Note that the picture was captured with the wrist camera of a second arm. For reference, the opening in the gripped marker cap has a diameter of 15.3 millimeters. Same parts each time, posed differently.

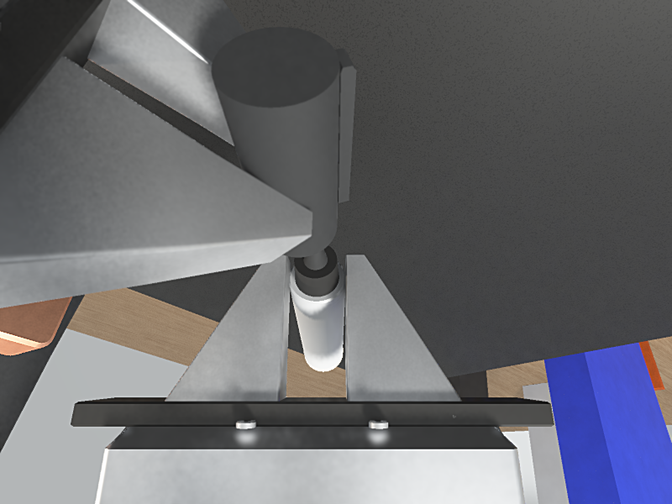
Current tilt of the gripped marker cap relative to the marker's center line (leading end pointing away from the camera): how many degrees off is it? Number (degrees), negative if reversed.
+5

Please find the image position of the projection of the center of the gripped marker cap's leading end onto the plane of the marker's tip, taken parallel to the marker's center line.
x=303, y=254

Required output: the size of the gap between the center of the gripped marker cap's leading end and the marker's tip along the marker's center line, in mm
13.6

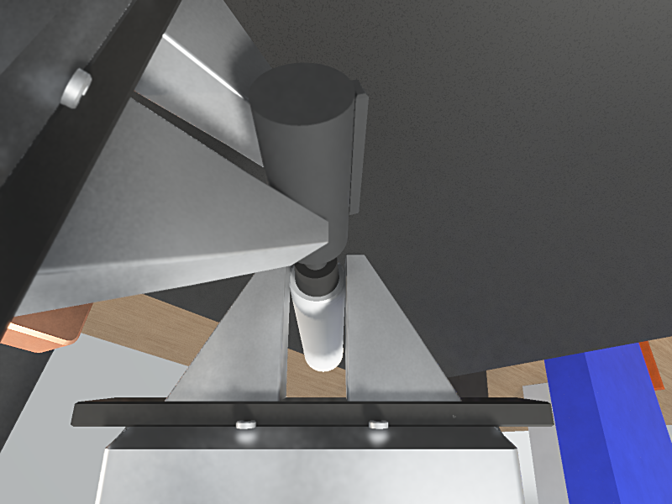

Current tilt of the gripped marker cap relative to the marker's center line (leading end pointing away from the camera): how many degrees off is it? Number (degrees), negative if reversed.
0

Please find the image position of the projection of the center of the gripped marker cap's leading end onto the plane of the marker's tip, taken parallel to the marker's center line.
x=314, y=246

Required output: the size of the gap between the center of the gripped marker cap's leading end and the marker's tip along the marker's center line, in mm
4.9

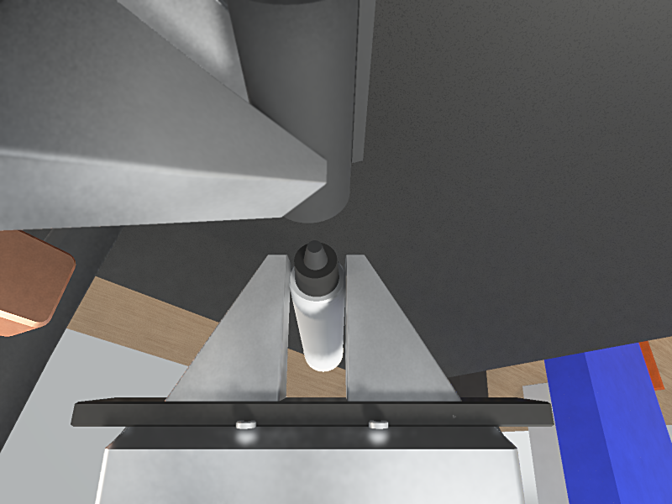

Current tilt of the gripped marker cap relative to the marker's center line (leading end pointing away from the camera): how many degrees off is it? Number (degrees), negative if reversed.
0

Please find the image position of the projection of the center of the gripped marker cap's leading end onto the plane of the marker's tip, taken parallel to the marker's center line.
x=314, y=246

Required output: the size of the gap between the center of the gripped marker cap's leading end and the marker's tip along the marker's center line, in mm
22.2

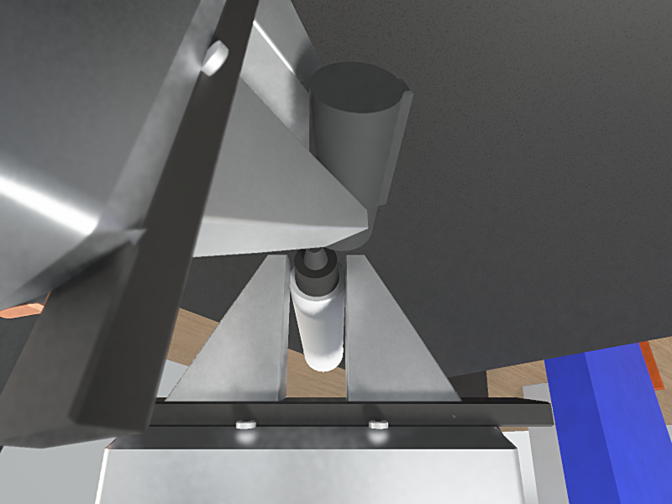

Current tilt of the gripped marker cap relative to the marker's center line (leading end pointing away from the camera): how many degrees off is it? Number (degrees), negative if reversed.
-2

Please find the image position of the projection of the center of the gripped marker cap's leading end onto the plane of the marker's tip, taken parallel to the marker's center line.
x=340, y=227

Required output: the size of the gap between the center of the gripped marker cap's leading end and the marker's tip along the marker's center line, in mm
0.8

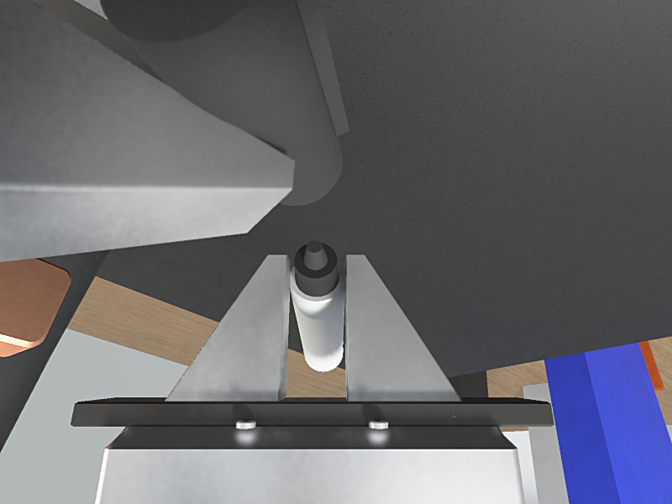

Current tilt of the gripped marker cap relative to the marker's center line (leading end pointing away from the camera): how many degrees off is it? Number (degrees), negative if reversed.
+19

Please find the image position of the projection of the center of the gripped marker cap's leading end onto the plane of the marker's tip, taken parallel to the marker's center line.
x=308, y=249

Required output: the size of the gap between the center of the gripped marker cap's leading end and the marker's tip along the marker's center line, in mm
32.0

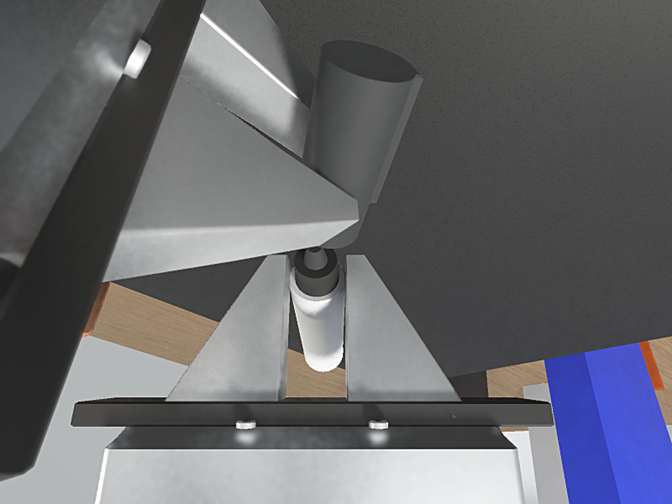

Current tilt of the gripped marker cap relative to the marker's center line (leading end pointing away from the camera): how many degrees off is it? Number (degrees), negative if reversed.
-9

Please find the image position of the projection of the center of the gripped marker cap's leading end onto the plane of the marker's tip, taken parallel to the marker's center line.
x=326, y=238

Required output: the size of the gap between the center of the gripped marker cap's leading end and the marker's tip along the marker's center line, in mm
6.7

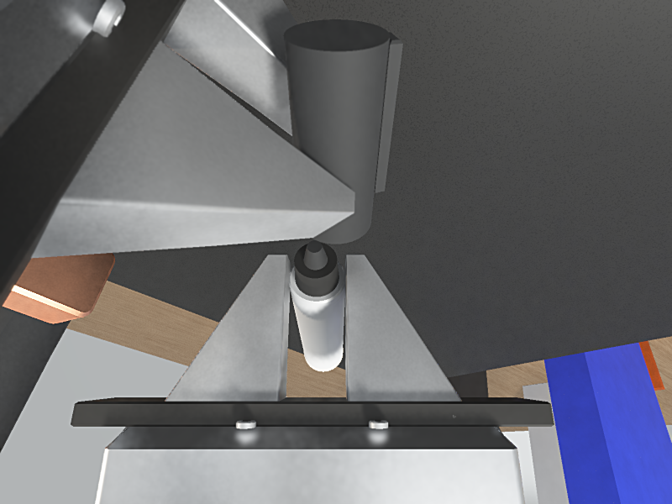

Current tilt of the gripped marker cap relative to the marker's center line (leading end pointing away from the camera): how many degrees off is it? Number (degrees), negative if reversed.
-10

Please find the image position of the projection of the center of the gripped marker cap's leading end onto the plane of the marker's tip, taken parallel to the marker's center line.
x=335, y=244

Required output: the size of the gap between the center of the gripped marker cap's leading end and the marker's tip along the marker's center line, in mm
11.1

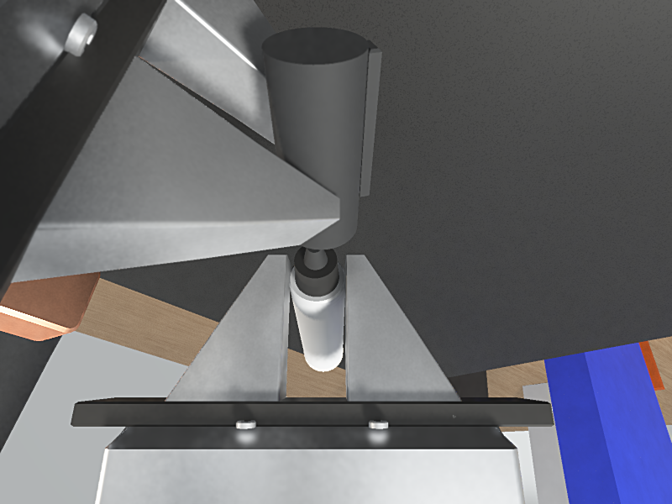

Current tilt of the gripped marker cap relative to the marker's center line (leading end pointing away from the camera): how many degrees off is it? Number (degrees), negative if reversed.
-9

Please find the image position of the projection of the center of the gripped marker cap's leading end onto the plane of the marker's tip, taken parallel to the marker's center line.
x=322, y=246

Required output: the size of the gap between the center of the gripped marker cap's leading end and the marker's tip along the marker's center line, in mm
10.1
